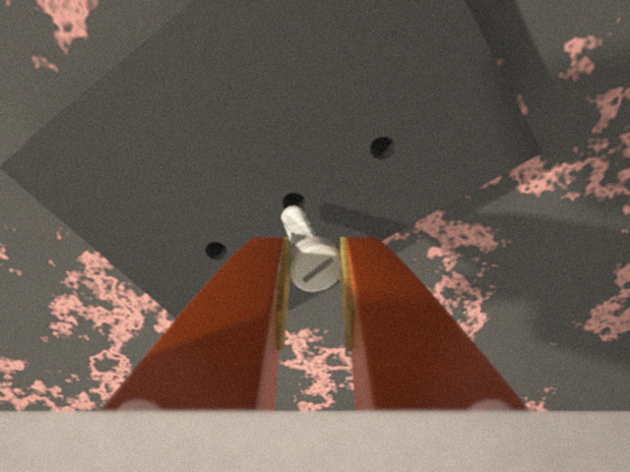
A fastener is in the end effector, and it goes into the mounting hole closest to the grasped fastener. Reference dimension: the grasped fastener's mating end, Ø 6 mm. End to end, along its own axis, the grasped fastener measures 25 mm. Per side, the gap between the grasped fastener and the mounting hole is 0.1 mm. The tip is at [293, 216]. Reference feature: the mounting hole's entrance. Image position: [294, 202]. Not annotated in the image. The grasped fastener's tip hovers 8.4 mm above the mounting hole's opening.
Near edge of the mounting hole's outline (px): [294, 192]
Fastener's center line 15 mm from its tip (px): [306, 246]
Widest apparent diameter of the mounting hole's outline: 24 px
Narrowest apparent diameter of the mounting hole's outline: 20 px
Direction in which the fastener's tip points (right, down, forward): [-0.24, -0.48, 0.85]
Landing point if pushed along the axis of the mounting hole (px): [294, 198]
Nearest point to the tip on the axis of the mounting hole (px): [292, 220]
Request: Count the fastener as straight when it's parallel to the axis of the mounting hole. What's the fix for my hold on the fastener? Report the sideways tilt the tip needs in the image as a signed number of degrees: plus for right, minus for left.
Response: 13°
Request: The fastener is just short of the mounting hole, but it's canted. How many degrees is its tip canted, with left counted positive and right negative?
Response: +13°
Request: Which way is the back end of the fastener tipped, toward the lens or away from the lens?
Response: Toward the lens
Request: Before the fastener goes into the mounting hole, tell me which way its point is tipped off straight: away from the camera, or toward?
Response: Away
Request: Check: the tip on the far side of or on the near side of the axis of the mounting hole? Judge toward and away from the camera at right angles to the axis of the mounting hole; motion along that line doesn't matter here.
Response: Near side
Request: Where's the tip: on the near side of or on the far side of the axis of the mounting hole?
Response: Near side
